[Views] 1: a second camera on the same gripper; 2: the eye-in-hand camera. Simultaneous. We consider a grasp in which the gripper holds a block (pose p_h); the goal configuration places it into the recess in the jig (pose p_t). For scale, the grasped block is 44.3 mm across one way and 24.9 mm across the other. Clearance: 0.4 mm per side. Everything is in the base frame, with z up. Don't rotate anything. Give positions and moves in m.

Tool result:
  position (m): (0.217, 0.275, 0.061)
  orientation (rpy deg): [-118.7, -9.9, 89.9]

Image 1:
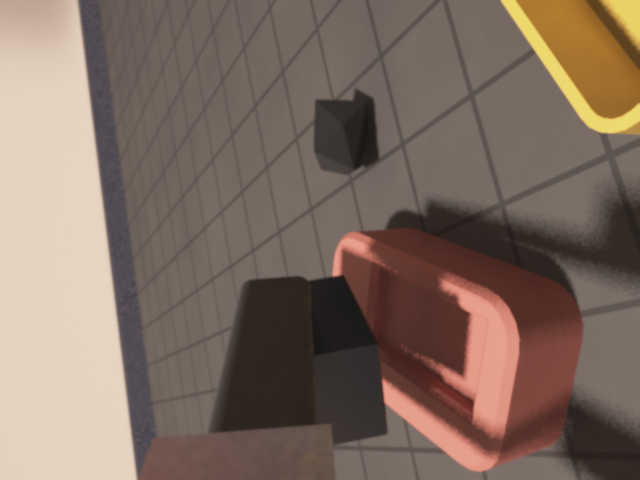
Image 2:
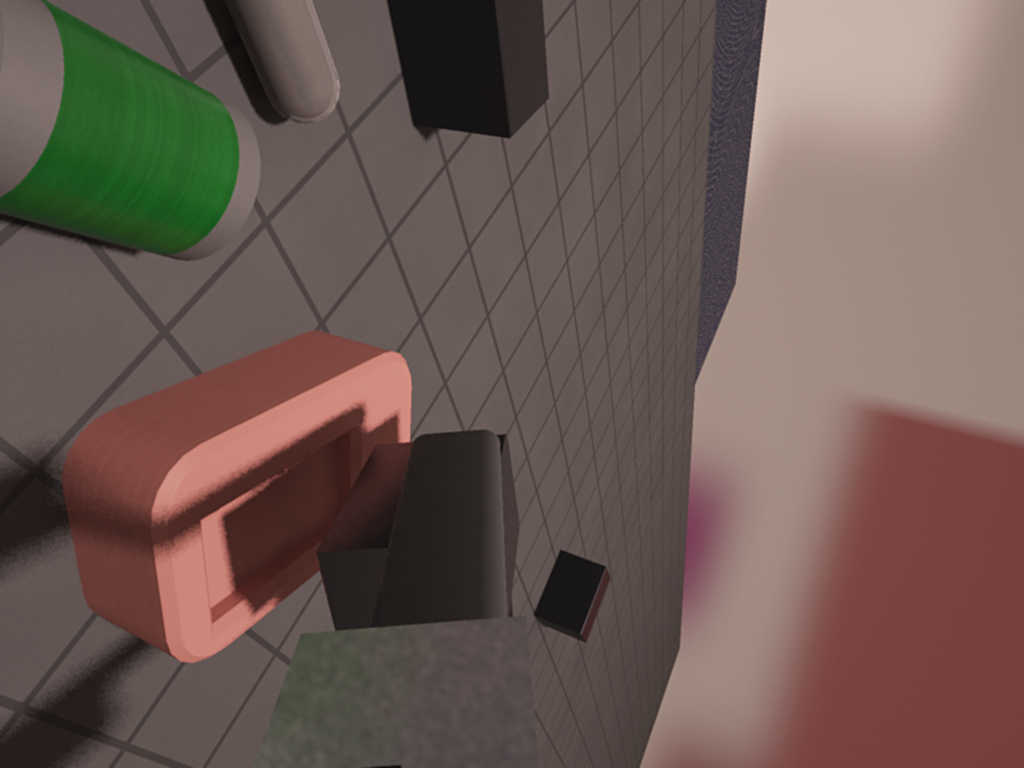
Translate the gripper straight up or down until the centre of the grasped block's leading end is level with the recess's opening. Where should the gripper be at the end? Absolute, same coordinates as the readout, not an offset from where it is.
(0.217, 0.275, 0.044)
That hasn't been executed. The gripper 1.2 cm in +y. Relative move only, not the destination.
(0.000, 0.012, 0.000)
